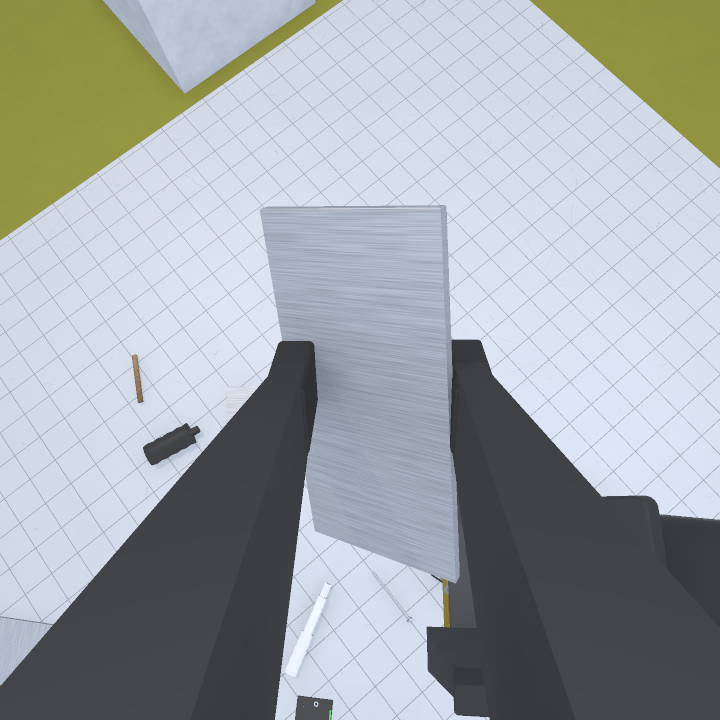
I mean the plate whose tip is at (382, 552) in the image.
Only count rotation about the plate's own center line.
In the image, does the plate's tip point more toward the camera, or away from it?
away
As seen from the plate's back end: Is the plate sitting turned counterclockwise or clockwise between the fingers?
clockwise
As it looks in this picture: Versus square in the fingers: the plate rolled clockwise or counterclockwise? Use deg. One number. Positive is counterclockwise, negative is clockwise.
-30
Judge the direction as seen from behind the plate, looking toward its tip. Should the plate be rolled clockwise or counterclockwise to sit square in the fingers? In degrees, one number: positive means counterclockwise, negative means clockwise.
30
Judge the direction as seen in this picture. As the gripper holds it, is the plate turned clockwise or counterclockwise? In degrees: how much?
clockwise, 30°
